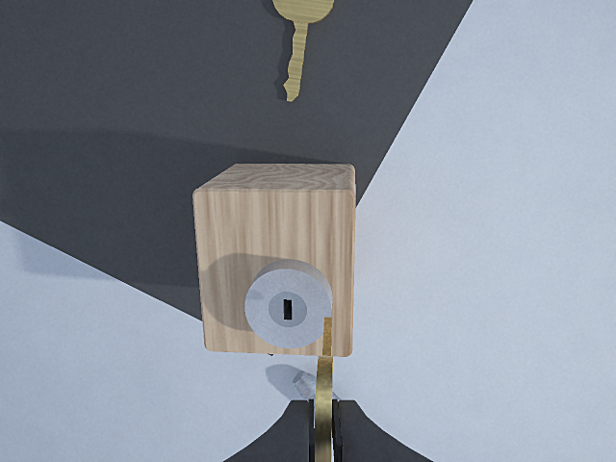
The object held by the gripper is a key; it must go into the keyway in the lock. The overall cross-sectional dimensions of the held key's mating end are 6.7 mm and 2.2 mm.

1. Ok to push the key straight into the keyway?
No. Shift the key 13.1 mm to the left and 4.6 mm further from the camera. Then guide it straight in.
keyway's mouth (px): x=287, y=309
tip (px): x=328, y=322
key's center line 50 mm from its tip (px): x=323, y=446
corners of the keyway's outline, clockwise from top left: x=283, y=299, x=291, y=299, x=292, y=319, x=283, y=319
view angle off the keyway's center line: 27°
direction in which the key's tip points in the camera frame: [0.06, -0.30, 0.95]
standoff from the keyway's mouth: 11.7 mm
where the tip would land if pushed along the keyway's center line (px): x=330, y=305
